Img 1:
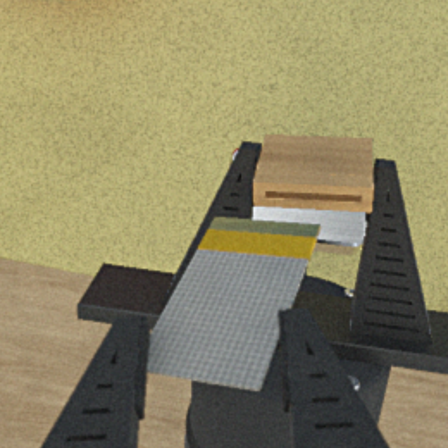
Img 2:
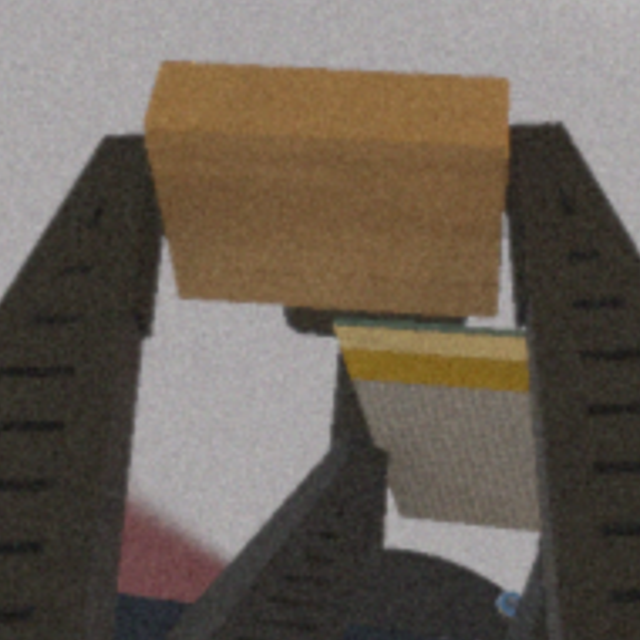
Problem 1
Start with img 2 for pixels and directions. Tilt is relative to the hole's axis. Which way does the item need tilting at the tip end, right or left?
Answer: Right

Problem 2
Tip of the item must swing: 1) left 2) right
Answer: 2

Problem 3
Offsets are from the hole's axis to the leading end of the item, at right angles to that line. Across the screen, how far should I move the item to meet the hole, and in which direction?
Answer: 9.1 mm to the left

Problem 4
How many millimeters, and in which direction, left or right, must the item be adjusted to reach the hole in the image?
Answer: 9.1 mm, left

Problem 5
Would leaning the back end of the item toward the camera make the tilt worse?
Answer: Yes

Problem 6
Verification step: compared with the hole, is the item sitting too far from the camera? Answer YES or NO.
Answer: YES

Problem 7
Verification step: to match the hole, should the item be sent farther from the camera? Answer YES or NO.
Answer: NO
